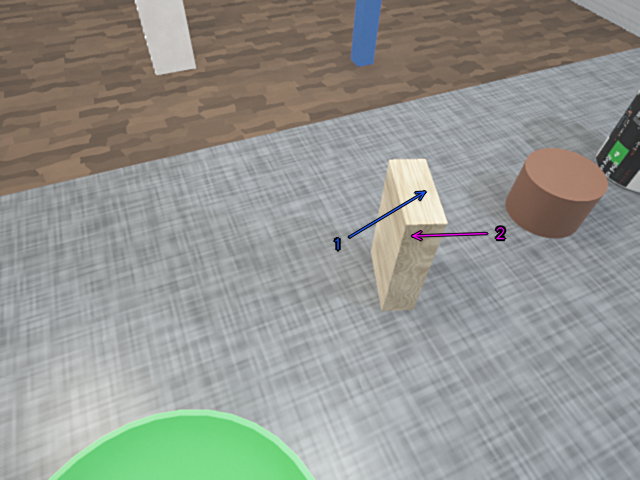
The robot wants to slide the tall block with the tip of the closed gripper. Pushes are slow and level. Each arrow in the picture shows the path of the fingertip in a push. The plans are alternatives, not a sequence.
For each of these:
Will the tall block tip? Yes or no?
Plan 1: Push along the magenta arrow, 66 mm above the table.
Yes
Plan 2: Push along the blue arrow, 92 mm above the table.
Yes
